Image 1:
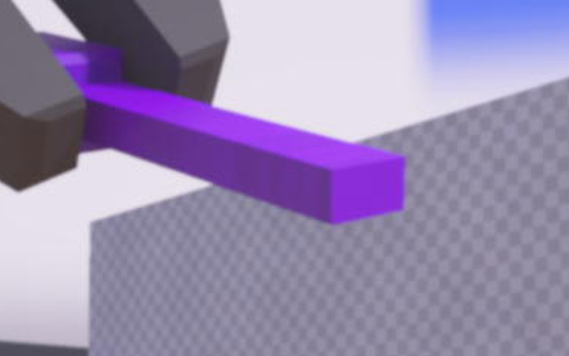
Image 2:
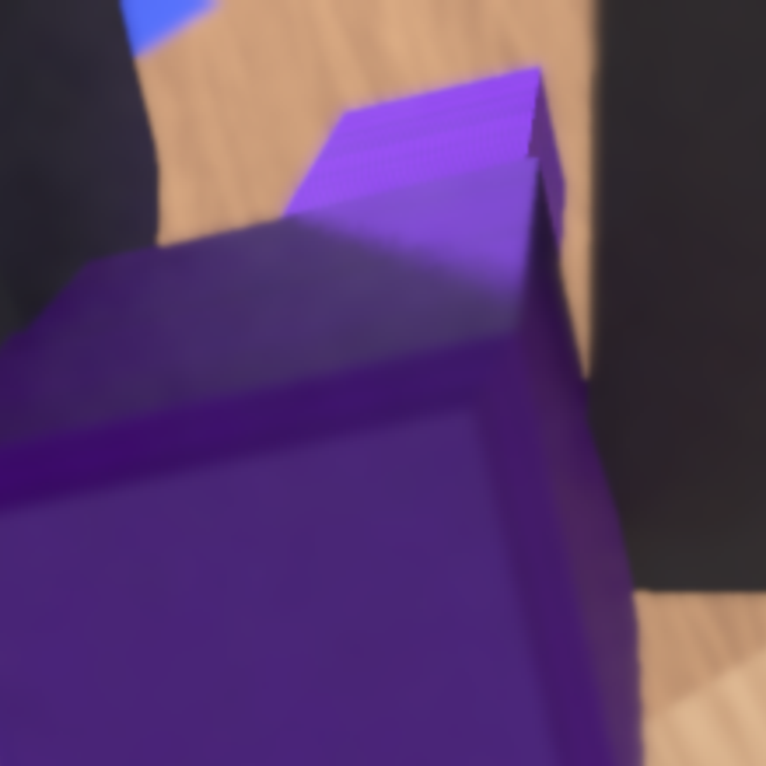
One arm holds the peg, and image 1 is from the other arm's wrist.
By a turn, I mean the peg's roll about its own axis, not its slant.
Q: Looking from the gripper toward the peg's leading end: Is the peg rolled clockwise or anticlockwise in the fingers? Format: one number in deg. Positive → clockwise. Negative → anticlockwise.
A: -13
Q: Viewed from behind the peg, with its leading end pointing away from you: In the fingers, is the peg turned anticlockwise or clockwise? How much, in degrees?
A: 13 deg anticlockwise
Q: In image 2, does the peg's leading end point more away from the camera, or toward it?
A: away
